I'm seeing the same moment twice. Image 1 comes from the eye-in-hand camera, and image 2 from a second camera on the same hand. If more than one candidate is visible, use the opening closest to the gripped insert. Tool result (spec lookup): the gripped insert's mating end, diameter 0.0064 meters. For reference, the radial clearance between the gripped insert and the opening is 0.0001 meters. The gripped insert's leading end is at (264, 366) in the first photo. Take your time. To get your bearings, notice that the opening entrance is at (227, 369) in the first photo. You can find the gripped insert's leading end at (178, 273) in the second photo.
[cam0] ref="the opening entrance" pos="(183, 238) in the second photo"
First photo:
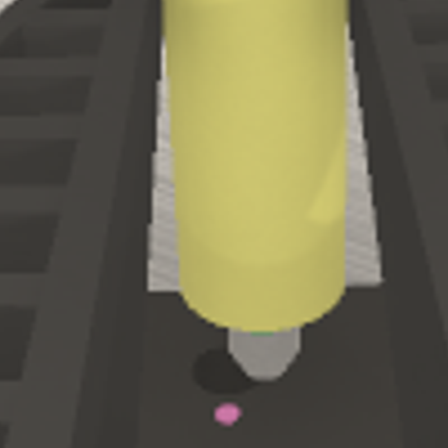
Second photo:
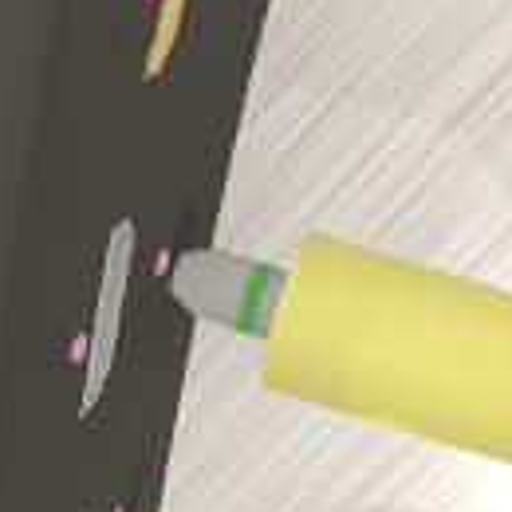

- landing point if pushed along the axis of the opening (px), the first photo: (264, 367)
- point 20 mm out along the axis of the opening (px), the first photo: (218, 193)
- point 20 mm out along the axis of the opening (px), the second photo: (401, 306)

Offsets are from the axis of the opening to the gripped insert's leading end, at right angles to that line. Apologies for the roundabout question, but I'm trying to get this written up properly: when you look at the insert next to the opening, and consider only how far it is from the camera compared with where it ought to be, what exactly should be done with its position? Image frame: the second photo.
Move it closer to the camera

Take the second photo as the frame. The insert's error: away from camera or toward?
Away from the camera.
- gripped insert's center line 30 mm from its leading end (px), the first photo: (257, 87)
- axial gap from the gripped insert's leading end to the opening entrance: 0 mm
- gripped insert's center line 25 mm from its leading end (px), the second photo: (448, 359)
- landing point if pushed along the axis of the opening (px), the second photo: (177, 272)

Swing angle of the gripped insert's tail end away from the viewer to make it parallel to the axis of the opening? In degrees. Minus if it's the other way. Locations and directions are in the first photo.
0
